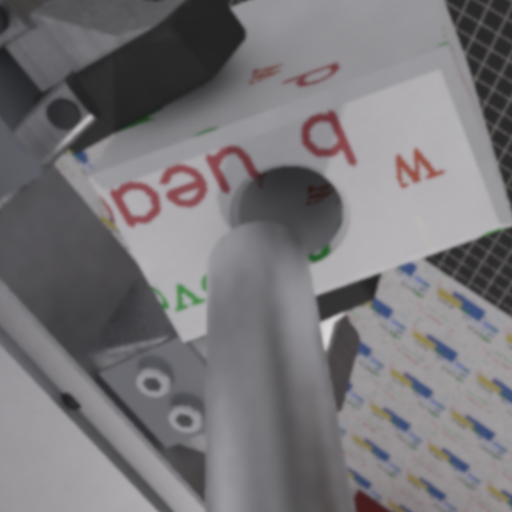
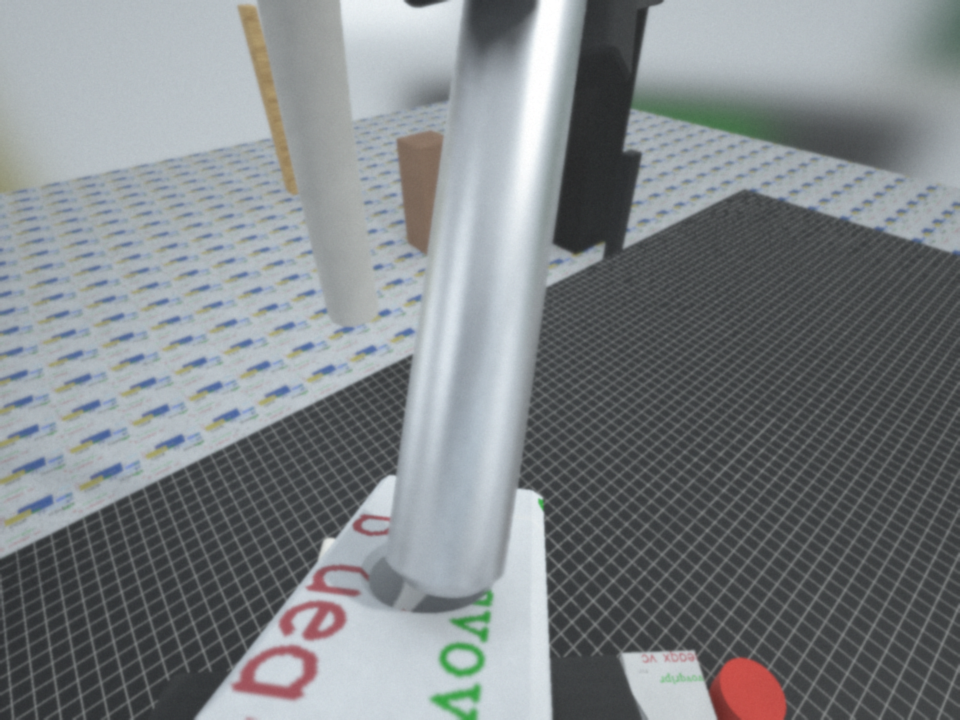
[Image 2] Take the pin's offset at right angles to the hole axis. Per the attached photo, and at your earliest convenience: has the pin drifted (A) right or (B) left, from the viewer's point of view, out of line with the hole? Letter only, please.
A
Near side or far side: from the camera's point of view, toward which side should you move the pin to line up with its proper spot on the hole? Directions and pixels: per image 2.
Far side
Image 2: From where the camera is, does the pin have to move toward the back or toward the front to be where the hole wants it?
back
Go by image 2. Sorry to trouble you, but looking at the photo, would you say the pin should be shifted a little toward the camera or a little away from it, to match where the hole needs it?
away
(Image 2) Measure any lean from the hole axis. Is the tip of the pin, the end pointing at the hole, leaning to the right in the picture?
No
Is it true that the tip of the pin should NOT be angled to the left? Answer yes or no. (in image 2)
yes
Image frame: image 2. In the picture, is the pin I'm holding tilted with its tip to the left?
Yes
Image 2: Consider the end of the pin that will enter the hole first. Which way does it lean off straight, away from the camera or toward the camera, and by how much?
Toward the camera, 8°
